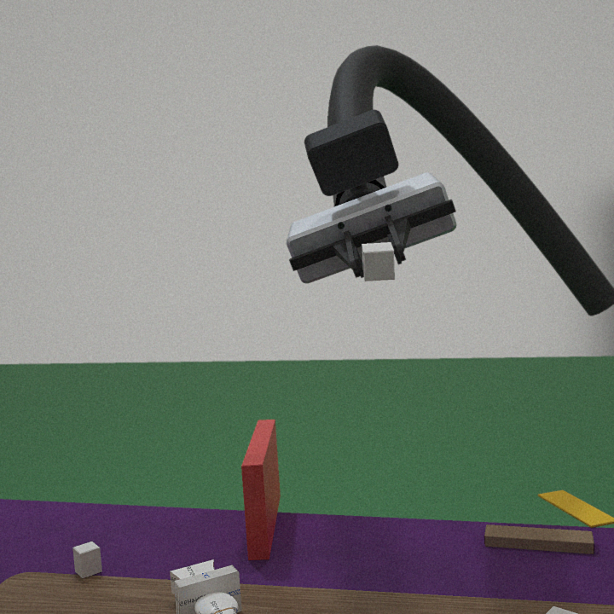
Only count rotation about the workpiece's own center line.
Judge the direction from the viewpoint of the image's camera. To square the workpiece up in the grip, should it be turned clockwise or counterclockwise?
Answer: Counterclockwise
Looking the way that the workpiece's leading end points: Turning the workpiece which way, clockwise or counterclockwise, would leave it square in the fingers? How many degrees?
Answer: Clockwise, 17 deg
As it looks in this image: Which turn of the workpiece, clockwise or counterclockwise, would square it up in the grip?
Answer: Counterclockwise
